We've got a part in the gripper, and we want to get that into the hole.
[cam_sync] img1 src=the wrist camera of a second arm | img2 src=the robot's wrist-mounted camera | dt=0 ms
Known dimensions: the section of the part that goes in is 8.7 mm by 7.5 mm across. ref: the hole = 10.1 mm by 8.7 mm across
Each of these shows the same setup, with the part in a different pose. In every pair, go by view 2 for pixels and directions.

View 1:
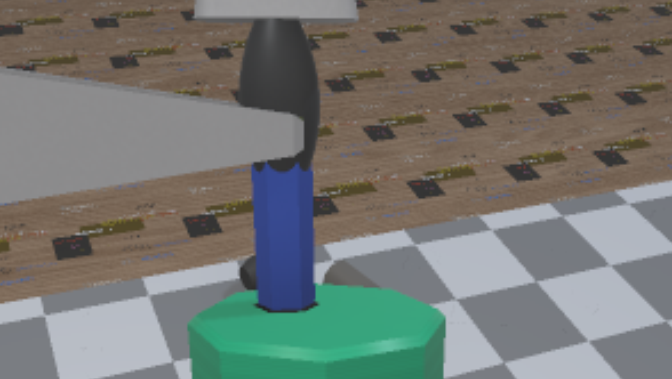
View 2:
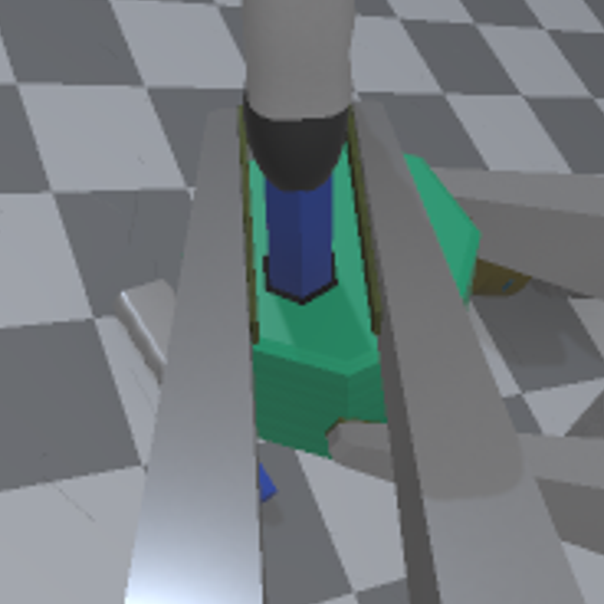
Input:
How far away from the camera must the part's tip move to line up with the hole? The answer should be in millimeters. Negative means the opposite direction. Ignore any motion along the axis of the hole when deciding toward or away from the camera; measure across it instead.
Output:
0.0

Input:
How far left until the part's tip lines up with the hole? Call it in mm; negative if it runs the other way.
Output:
0.0

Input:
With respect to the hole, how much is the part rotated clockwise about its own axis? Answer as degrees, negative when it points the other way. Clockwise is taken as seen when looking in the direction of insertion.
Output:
0.0

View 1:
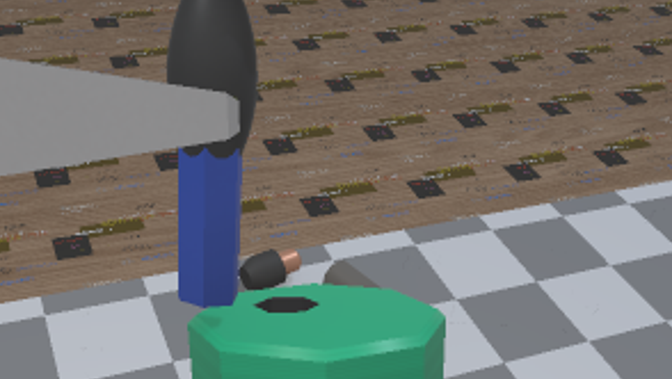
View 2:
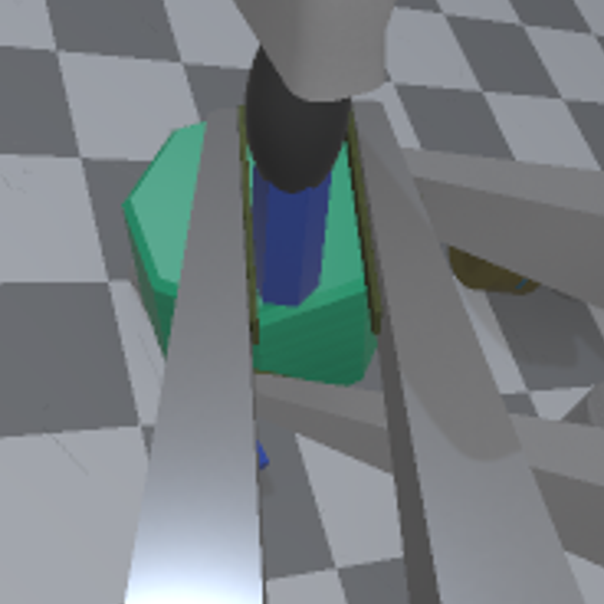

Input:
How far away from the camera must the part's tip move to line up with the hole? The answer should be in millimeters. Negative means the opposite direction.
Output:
11.6

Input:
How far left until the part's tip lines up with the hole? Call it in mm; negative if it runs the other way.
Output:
6.6

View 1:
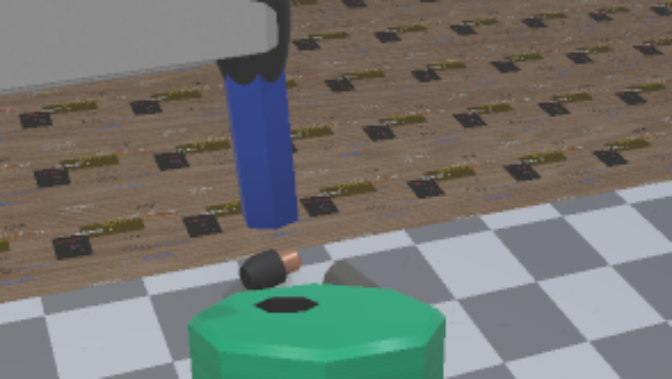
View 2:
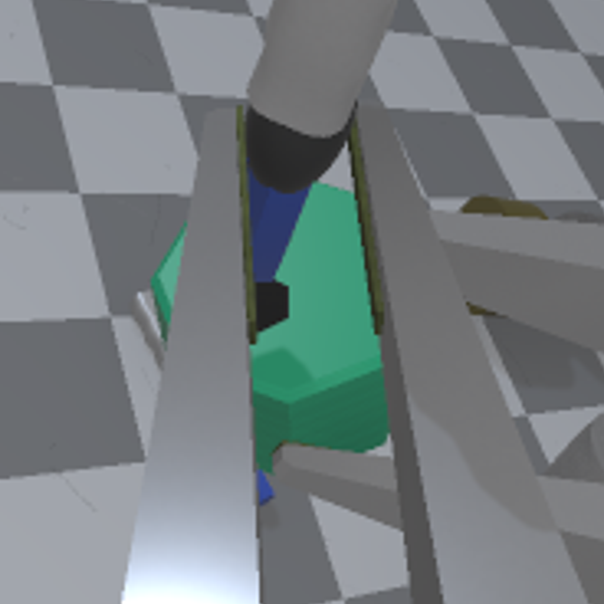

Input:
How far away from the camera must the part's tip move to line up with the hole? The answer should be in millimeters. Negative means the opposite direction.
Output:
1.9

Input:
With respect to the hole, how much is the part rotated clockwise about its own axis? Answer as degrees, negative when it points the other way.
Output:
19.6

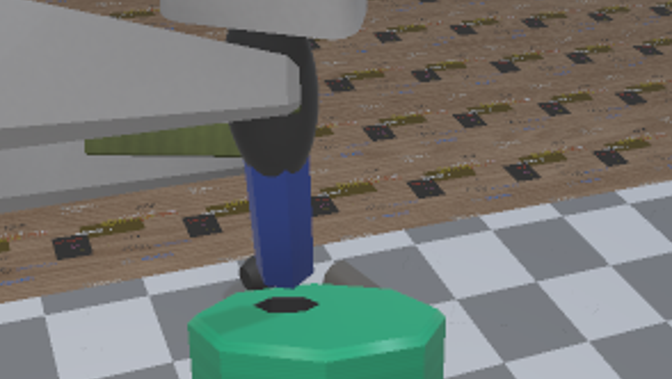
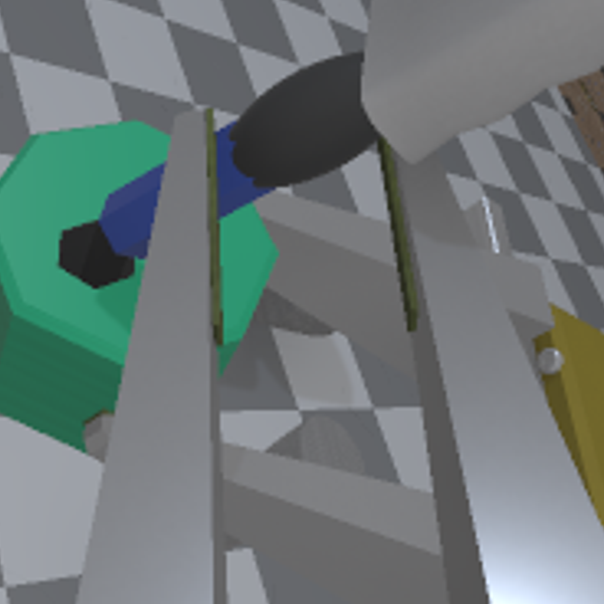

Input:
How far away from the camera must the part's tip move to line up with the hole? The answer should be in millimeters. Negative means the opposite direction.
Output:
-0.4

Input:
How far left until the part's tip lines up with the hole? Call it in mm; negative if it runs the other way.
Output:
2.0

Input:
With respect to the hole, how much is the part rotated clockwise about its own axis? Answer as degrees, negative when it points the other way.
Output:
15.3
